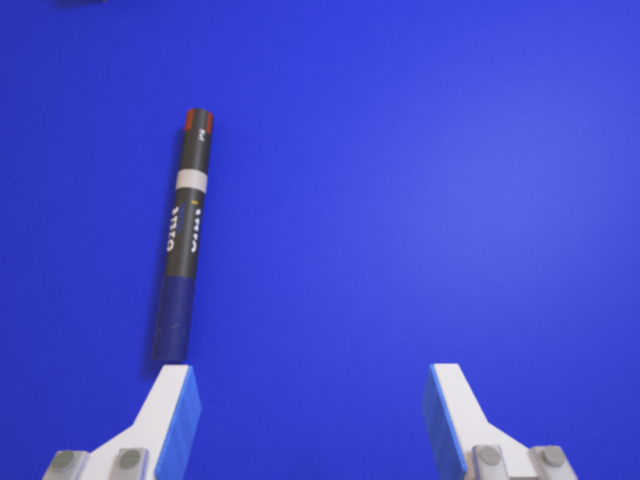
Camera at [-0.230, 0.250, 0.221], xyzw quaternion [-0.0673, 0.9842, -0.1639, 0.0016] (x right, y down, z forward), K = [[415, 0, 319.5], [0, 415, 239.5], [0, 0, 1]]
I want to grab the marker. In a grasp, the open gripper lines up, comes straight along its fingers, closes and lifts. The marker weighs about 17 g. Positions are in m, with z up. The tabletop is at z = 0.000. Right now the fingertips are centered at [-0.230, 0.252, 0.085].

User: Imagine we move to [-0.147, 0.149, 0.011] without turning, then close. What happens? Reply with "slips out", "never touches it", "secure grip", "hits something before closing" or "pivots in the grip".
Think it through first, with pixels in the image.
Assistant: Open fingertips: [126, 172] and [251, 172]
Their height above the table: 0.011 m
Way in: clear.
The fingers overlap it by 0.019 m from their tips.
Width at the pads: 0.015 m
Once gripped, the pads press on it head-on.
Weight: about 17 g
Center of mass: [186, 226]
The pads can hold that.
Answer: secure grip

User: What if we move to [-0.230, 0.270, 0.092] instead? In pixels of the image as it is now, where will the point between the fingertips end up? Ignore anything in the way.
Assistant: [302, 457]

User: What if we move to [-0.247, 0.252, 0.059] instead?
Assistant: [357, 392]
